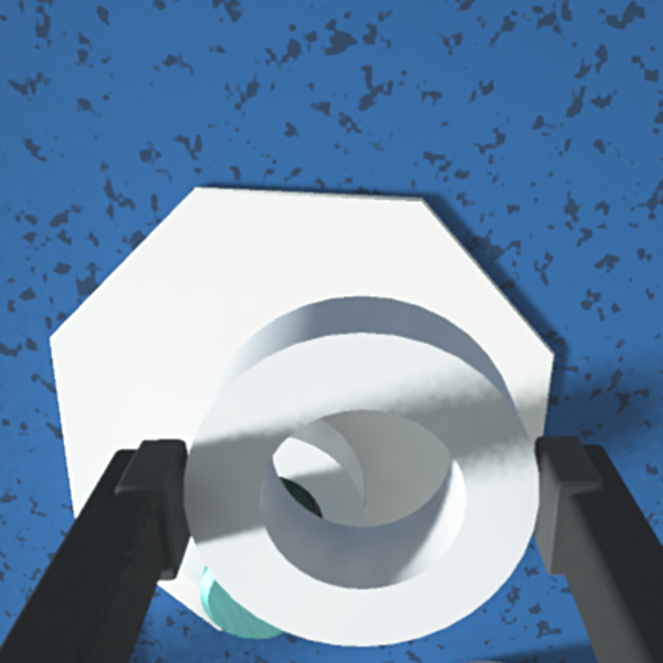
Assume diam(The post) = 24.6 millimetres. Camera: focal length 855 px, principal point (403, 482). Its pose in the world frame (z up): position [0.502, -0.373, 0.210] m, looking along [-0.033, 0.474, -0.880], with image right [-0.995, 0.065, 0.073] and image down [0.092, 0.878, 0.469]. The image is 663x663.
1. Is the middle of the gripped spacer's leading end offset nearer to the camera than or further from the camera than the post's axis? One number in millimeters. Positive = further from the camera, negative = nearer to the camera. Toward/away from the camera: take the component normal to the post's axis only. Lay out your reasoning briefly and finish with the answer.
Leading end at (362, 448), post at (254, 600)
Gap along the axis ≈ 28.9 mm
Pushed straight on, it lands at (358, 384)
Its miss has a component of 220.9 px nearer to the camera
Scale that way ≈ 4.21 px/mm
Offset = 220.9 / 4.21 = 52.5 mm
=> -52.5
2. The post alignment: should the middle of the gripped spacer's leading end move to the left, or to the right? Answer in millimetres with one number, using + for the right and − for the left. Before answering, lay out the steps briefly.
Leading end at (362, 448), post at (254, 600)
Gap along the axis ≈ 28.9 mm
Pushed straight on, it lands at (358, 384)
Its miss has a component of 89.2 px to the right
Scale that way ≈ 4.85 px/mm
Offset = 89.2 / 4.85 = 18.4 mm
=> -18.4
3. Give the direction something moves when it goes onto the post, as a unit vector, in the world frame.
[0.00, 0.00, -1.00]
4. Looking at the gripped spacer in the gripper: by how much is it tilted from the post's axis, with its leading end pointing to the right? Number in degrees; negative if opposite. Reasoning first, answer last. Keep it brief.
Leading end at (362, 448)
10 mm back along its center line: (363, 476)
If it were straight, that would be at (364, 477)
The difference has a component of 1.8 px to the left
At about 6.47 px/mm, that's 1.8 / 6.47 = 0.3 mm
Its tail end leans asin(0.3 / 10) = 2° that way, so its leading end points to the right
=> 2
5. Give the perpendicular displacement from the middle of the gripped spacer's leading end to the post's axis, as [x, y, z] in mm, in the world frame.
[27.2, 48.5, 0.0]
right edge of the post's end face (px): (301, 602)
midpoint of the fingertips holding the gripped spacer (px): (363, 480)
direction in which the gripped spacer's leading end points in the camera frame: [-0.05, -0.46, 0.89]
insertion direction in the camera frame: [-0.07, -0.47, 0.88]
